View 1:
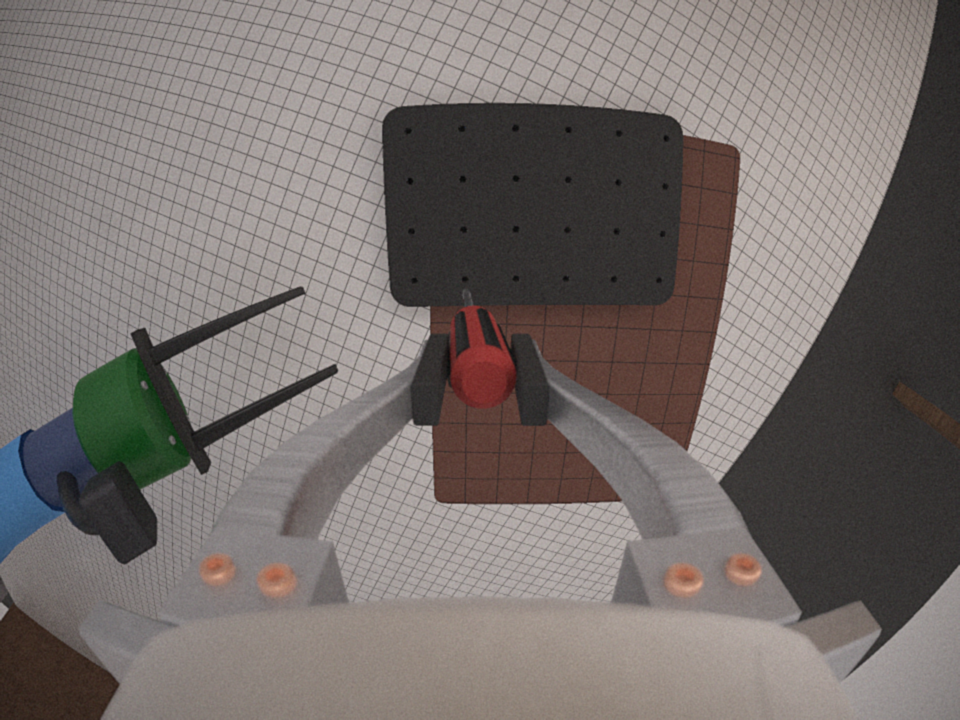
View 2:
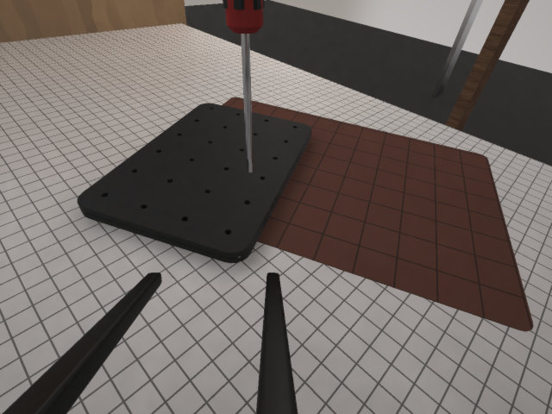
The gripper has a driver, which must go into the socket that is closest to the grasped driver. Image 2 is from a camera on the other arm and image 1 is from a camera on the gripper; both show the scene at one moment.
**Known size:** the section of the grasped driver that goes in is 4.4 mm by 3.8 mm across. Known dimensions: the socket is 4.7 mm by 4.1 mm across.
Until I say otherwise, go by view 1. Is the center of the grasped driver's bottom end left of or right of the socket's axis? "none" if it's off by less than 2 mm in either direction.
none
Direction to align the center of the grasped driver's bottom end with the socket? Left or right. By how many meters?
left, 0.0012 m
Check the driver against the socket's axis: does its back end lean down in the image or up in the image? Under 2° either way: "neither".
up
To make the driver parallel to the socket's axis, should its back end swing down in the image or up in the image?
down
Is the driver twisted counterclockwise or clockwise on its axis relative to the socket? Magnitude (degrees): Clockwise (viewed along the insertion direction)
Can't tell exactly from this view: somewhere between 8° clockwise and 26° counterclockwise. A closer look or another angle would help.
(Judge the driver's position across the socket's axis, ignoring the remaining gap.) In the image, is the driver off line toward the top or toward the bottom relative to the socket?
Toward the bottom
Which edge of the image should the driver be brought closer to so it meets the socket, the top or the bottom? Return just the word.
top
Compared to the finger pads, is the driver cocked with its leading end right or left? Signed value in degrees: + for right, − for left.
-4
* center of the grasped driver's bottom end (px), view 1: (466, 292)
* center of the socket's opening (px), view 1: (464, 279)
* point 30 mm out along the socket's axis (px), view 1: (463, 291)
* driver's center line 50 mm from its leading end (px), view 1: (469, 310)
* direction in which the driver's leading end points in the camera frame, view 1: [-0.06, -0.31, 0.95]
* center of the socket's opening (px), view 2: (247, 202)
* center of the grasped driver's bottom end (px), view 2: (250, 171)
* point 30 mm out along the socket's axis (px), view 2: (247, 167)
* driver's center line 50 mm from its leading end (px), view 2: (247, 93)
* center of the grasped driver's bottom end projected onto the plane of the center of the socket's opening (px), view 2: (249, 201)
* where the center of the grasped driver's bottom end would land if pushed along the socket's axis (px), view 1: (466, 281)
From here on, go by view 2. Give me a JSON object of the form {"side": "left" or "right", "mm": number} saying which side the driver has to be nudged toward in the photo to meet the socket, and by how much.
{"side": "left", "mm": 1.8}
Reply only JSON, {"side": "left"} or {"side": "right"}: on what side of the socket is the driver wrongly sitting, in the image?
{"side": "right"}
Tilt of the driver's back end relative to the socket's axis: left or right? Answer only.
left
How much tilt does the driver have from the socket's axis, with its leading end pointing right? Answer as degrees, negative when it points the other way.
3
